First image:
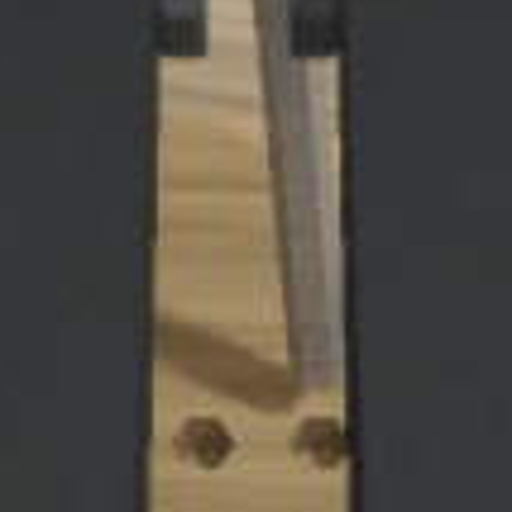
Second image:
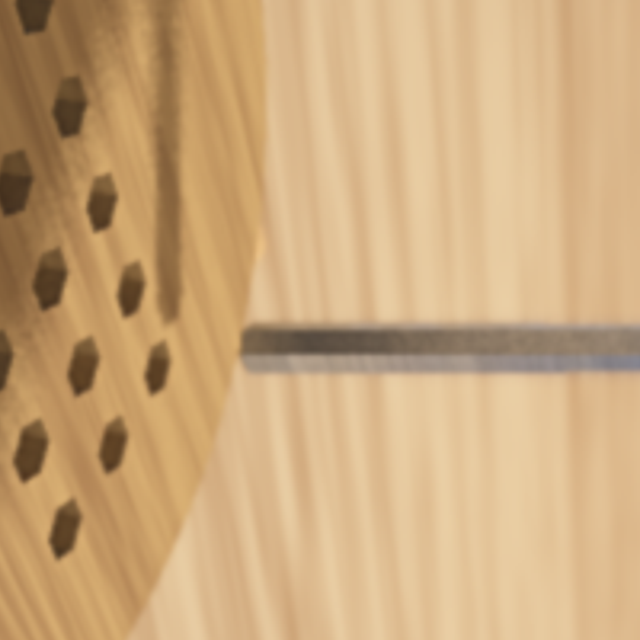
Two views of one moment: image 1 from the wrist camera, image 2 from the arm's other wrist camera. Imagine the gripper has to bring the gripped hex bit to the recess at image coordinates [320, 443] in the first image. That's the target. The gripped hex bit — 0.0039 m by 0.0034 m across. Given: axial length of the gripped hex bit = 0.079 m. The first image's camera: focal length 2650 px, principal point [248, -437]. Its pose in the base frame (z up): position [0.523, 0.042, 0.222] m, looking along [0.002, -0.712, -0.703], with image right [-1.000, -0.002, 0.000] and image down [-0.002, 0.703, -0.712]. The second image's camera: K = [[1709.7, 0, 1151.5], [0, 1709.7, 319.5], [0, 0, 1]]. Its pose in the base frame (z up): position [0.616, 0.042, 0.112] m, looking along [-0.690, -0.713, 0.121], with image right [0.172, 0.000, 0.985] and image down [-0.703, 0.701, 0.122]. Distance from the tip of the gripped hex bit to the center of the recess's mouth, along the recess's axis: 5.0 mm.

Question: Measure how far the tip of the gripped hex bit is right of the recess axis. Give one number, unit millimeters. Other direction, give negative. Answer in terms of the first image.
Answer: -0.3

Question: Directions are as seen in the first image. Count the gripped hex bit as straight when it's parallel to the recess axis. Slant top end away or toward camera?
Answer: toward

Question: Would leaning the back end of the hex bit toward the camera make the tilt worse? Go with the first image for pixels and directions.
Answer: No

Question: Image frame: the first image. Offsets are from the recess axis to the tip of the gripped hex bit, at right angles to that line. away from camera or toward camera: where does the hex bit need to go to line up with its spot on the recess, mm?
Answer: toward camera, 2.7 mm

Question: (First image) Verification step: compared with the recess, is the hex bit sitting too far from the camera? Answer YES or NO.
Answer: YES
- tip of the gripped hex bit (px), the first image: [319, 368]
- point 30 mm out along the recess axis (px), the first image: [330, 199]
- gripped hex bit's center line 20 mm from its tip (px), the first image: [302, 176]
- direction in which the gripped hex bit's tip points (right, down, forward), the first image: [0.07, 0.78, 0.63]
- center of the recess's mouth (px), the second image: [158, 368]
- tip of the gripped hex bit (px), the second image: [247, 347]
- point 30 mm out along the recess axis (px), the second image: [595, 417]
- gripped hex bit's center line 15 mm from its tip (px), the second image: [466, 347]
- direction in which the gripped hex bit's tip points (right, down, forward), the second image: [-0.99, 0.00, -0.14]
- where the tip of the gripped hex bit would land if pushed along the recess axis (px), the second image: [173, 339]
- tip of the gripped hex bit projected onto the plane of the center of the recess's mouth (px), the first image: [317, 405]

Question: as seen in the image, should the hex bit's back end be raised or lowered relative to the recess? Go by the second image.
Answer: it should be lowered.

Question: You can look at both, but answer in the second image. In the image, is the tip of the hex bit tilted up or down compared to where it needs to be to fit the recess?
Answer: down
